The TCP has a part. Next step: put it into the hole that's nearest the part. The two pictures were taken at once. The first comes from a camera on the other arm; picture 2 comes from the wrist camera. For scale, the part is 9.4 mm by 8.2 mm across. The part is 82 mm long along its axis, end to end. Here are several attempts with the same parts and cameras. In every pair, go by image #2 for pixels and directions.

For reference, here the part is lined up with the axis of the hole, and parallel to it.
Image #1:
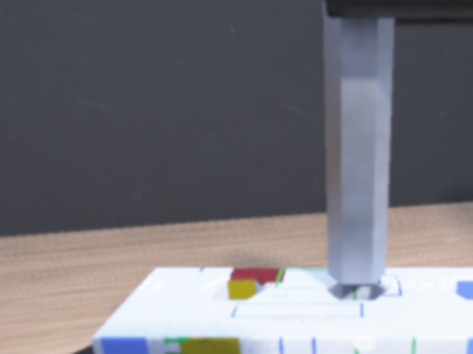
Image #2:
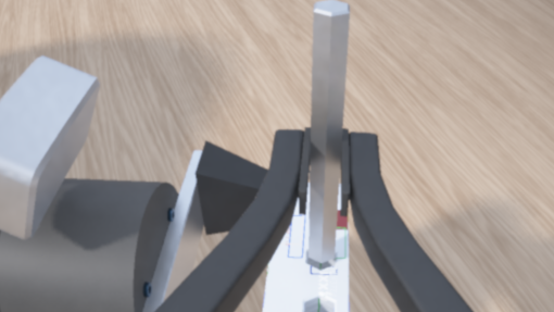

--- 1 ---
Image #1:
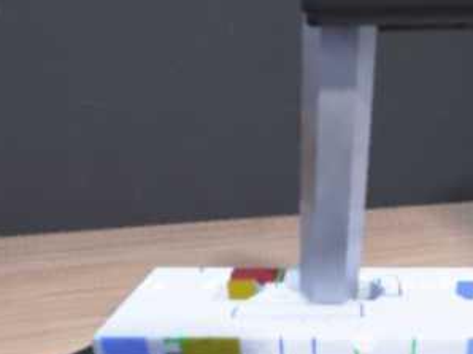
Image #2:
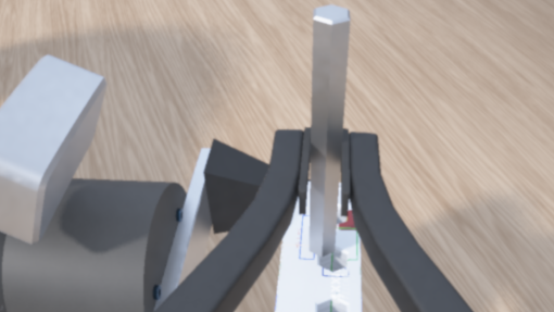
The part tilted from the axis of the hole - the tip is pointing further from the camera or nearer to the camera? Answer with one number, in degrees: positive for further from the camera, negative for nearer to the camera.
3
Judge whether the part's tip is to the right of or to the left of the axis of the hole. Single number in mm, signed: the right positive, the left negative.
-3.8
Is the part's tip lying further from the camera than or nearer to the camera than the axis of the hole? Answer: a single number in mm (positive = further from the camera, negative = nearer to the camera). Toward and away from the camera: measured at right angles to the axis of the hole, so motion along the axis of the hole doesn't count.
4.4
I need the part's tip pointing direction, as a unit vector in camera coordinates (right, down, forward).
[-0.04, 0.73, 0.68]

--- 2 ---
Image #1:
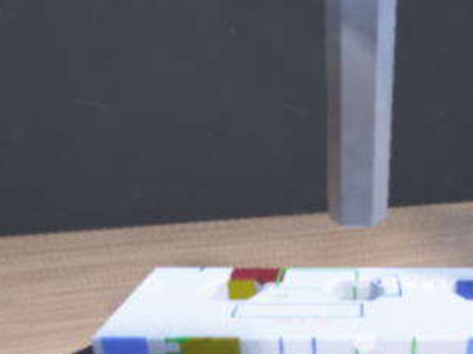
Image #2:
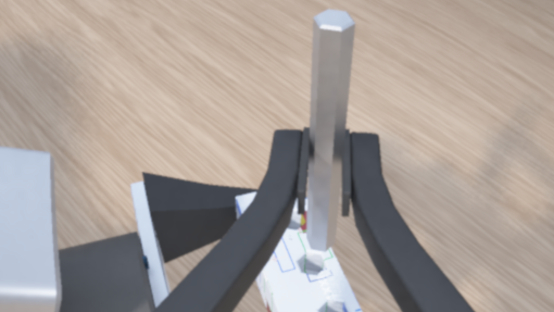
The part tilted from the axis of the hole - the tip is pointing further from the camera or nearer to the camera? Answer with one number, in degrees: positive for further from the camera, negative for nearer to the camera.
1
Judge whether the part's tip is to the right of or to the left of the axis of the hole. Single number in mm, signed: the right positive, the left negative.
2.3
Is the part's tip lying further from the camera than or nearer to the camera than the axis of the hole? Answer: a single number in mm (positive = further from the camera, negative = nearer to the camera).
1.0
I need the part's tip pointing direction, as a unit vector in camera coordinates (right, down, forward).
[-0.05, 0.70, 0.72]
